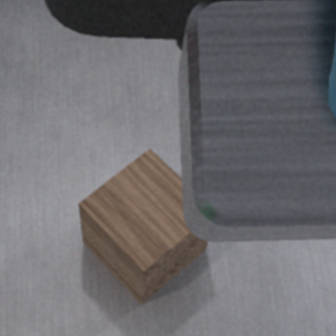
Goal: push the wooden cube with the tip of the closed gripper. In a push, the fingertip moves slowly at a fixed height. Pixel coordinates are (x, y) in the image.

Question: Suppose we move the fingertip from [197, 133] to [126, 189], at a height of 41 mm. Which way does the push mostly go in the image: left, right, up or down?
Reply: left

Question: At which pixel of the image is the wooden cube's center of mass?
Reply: [145, 227]

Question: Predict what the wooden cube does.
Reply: It slides, and turns counterclockwise by about 40° (seen from above).
